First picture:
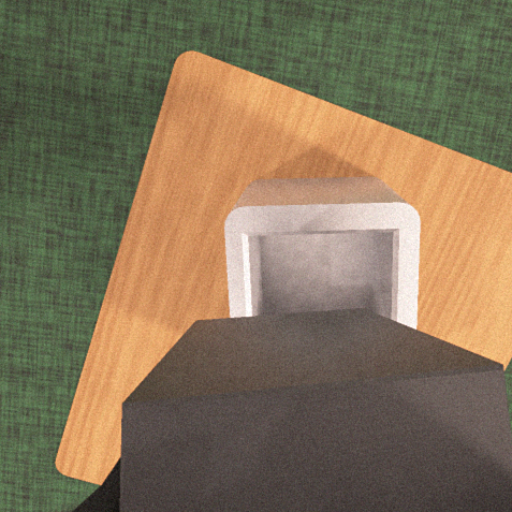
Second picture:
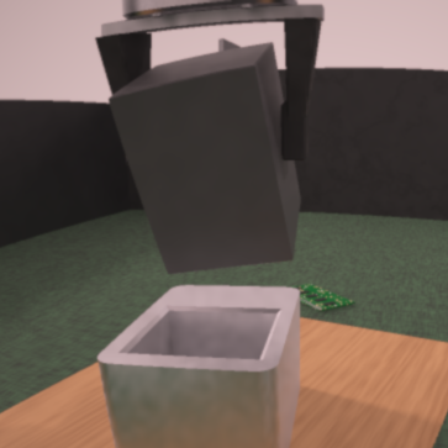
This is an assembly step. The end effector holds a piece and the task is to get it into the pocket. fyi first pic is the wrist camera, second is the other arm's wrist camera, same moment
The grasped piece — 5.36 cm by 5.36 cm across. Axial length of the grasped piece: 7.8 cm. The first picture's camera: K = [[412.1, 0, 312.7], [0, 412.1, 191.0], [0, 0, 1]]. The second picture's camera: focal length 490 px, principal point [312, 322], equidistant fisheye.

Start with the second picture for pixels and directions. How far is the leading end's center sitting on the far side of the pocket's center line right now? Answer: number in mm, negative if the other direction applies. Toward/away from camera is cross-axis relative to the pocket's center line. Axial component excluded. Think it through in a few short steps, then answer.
The second picture: leading end at [238, 234], pocket at [206, 328]
The first picture: leading end at [285, 402], pocket at [322, 303]
Let g be the gap along the axis, d the offset away from the second picture's camera, and s the offset to the right in the second picture
s ≈ 16.5 mm
In the second picture it looks 41.2 mm out along the axis: 0.93 g + 0.36 d - 0.01 s = 41.2
In the first picture it looks 28.1 mm out along the axis: 0.45 g + 0.88 d + 0.13 s = 28.1
Solving: g = 41.2 mm, d = 8.4 mm
Answer: 8.4
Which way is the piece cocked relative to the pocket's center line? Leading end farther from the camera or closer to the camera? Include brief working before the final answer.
If it were straight, the piece would be seen about 80° from end-on
It's seen about 62° from end-on
Its rear end leans 80 - 62 = 18° closer to the camera, so its leading end points farther from the camera
Answer: farther
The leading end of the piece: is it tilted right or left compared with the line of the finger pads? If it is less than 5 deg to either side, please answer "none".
right
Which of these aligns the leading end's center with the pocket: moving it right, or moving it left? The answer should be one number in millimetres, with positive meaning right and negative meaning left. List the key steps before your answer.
Leading end at [238, 234], pocket at [206, 328]
Gap along the axis ≈ 41.2 mm
Pushed straight in, it lands at [241, 320]
Its miss has a component of 35.3 px right
Scale that way ≈ 2.14 px/mm
Offset = 35.3 / 2.14 = 16.5 mm
Answer: -16.5
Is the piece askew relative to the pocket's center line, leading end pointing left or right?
right
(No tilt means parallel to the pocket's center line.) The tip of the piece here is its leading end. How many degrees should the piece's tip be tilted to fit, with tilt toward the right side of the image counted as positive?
-12°
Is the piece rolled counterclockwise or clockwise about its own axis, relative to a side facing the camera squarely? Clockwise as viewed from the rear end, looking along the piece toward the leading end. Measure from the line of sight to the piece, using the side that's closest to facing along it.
clockwise
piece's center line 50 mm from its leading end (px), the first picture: [308, 487]
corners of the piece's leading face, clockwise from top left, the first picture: [198, 321], [360, 309], [372, 482], [199, 507]
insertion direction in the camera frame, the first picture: [-0.03, -0.20, 0.98]
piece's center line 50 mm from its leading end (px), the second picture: [212, 130]
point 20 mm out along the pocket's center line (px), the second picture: [204, 286]
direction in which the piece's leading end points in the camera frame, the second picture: [0.14, 0.75, 0.65]
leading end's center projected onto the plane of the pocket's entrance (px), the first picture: [288, 332]
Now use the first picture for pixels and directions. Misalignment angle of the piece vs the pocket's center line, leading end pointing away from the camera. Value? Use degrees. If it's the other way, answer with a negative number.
21
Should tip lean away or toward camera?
toward
